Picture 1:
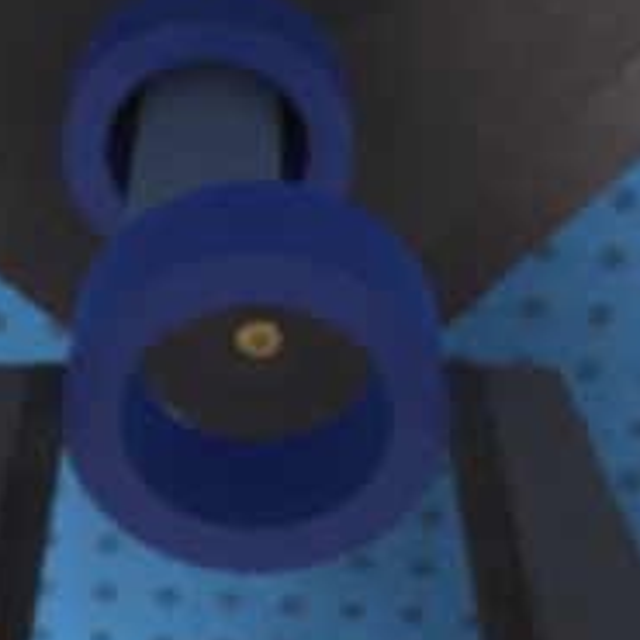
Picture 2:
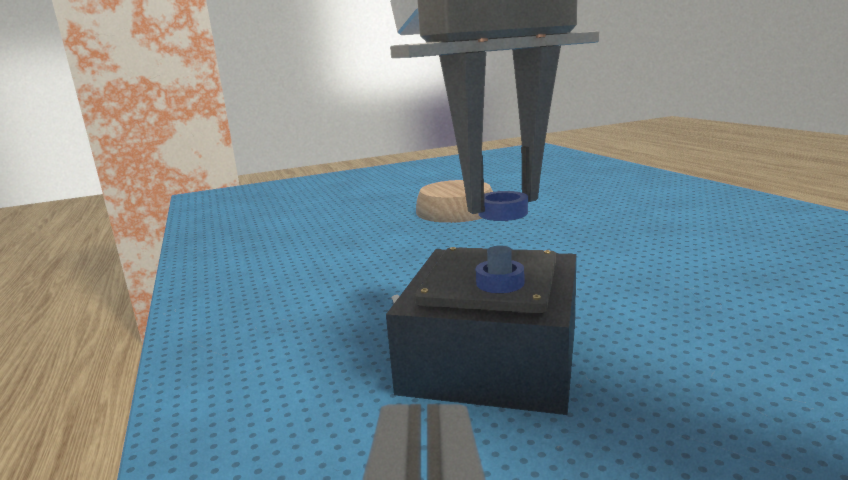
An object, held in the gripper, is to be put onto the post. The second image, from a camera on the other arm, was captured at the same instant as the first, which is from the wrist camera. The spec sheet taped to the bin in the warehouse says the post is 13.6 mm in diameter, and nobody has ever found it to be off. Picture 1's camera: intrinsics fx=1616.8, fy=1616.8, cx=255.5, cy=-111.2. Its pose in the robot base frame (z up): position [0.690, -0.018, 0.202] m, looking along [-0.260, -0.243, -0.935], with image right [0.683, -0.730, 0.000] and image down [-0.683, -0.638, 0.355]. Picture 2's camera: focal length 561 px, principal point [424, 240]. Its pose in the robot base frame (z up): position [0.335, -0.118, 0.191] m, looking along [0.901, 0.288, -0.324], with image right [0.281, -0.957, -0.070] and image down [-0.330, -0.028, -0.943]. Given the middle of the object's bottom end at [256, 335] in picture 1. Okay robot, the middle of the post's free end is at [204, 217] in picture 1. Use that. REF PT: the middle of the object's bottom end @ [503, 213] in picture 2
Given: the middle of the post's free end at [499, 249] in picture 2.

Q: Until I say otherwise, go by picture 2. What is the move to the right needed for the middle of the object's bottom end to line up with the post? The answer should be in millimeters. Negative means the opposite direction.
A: -2.6
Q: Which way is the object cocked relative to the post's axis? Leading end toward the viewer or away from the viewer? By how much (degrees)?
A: 0.0°
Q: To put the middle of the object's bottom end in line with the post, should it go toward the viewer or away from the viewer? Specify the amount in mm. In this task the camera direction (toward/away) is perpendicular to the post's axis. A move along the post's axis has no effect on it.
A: 4.2 mm toward
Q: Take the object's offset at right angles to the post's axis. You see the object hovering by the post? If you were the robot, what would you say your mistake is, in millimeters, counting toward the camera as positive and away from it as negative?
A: -4.2 mm
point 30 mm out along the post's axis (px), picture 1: [191, 450]
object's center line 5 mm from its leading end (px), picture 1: [256, 377]
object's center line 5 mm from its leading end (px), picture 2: [502, 205]
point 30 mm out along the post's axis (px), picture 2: [497, 198]
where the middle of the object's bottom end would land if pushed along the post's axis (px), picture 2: [503, 247]
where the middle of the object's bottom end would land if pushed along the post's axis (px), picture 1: [256, 196]
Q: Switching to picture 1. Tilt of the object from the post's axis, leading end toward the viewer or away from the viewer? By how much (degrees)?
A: 0.0°
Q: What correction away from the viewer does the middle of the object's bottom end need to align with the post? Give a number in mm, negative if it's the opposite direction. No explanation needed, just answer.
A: 2.2
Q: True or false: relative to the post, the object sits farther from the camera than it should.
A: False
